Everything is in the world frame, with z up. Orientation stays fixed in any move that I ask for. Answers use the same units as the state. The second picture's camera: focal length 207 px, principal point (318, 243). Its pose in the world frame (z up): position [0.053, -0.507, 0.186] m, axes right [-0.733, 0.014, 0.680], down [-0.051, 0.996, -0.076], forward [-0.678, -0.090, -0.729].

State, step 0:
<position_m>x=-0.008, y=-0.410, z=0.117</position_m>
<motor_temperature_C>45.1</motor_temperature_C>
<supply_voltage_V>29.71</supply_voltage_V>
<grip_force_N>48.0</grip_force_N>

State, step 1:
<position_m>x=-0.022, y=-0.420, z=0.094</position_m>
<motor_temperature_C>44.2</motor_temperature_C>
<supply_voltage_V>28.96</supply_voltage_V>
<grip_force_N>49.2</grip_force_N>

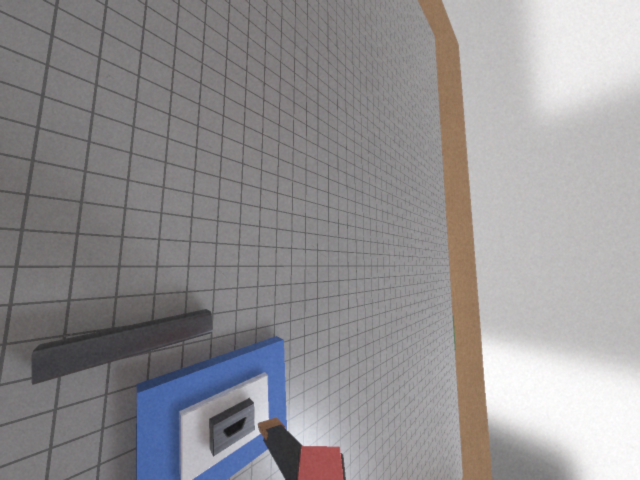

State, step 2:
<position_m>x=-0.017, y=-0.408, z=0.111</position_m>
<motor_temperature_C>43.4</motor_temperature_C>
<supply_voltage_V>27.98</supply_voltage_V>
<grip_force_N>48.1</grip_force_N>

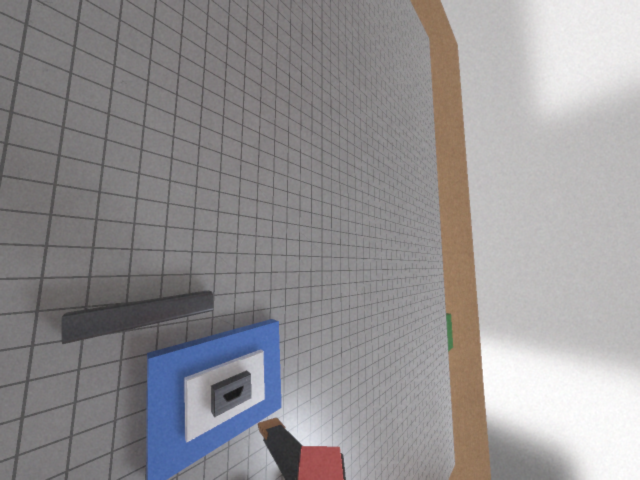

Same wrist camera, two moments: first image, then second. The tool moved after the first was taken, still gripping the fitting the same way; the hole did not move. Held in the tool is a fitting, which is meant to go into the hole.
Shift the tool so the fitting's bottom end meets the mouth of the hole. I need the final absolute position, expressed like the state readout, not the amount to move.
x=-0.014, y=-0.408, z=0.069

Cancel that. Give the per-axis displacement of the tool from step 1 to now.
x=0.005, y=0.012, z=0.017
